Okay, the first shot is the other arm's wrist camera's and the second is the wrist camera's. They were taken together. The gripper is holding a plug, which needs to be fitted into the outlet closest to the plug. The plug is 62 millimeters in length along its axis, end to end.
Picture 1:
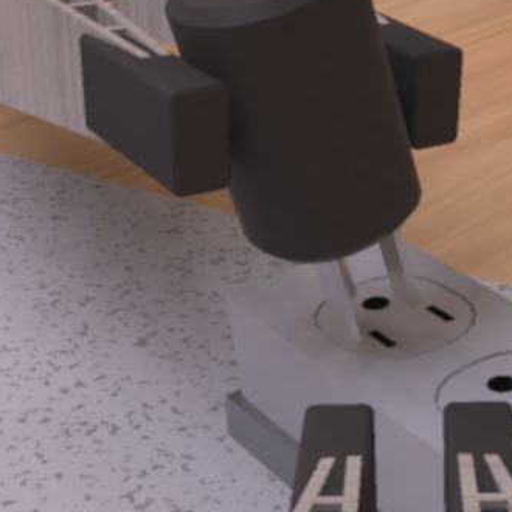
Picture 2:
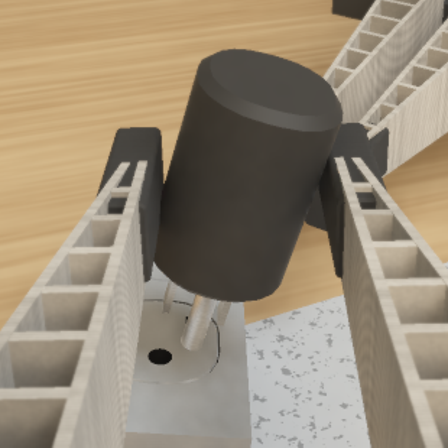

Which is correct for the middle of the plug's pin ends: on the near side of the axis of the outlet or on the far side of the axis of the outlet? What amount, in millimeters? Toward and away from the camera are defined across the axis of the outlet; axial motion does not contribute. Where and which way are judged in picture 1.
3 mm to the near side
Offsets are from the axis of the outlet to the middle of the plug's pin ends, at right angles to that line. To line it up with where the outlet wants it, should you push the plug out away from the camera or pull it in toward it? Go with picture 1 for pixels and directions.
Push out
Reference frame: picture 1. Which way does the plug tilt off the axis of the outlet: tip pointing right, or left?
Right
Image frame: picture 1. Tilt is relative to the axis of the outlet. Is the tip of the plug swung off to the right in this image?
Yes.
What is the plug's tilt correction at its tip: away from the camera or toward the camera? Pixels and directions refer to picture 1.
The tip needs 3° toward the camera.
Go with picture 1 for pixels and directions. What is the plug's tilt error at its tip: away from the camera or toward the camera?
The tip is off by 3° away from the camera.
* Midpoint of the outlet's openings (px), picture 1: (394,315)
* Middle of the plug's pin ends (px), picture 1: (362,308)
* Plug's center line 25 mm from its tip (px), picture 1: (324,185)
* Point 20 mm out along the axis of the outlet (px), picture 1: (385,214)
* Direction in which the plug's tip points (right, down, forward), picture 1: [0.23, 0.79, 0.58]
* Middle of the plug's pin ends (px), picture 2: (192,326)
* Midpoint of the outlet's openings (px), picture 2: (161,339)
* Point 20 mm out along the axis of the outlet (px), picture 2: (168,264)
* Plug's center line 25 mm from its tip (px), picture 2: (222,236)
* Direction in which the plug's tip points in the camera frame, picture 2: [-0.27, 0.87, 0.41]
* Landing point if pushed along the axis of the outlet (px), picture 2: (190,340)
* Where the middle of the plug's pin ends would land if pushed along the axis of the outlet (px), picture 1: (364,328)
